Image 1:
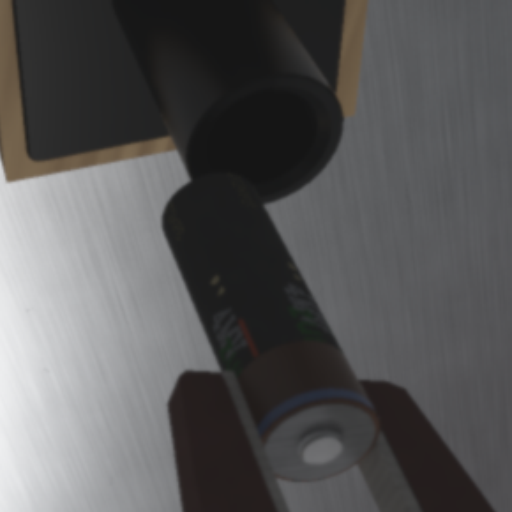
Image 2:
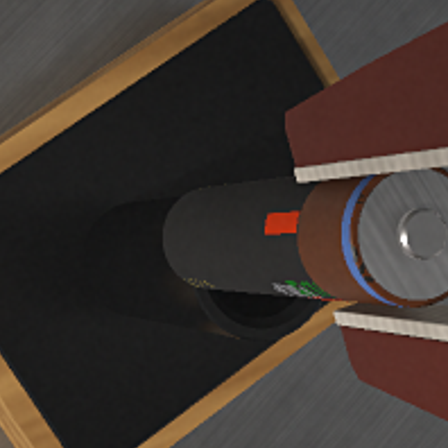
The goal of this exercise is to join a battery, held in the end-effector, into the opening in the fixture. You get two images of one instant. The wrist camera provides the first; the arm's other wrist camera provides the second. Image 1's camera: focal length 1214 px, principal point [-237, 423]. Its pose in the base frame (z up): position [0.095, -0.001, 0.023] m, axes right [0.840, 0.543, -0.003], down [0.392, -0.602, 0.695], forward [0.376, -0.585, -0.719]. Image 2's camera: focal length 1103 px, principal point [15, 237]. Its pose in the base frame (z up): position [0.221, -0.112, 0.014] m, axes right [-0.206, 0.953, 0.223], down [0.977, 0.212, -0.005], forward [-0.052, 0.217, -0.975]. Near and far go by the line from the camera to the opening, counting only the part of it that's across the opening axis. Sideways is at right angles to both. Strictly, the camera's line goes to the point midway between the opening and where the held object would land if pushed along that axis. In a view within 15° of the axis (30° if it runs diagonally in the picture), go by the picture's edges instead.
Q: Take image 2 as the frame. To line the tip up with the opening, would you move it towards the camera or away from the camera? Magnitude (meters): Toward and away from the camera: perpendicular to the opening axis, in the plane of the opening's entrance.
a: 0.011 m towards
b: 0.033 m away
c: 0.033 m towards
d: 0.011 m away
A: d

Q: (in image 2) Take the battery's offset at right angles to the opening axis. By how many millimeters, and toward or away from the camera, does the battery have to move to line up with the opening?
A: 11 mm away from the camera.

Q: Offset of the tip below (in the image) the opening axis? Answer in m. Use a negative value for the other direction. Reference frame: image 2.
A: -0.004

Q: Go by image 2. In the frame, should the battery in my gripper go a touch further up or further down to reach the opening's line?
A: down

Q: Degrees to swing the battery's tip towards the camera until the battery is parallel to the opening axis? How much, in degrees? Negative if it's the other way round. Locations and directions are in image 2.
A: -1

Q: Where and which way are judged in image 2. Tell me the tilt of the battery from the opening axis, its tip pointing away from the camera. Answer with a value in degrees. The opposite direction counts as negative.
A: -1
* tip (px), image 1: [209, 212]
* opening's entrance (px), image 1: [264, 144]
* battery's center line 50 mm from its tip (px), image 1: [318, 443]
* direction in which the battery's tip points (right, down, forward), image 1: [0.00, -0.69, 0.73]
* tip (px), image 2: [208, 237]
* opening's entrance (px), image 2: [262, 264]
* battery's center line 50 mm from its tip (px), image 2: [418, 234]
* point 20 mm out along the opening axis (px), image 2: [330, 267]
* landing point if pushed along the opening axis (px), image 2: [195, 238]
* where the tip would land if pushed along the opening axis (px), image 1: [200, 193]

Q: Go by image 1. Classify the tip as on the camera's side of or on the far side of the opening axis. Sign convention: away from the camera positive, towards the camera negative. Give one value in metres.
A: 0.003
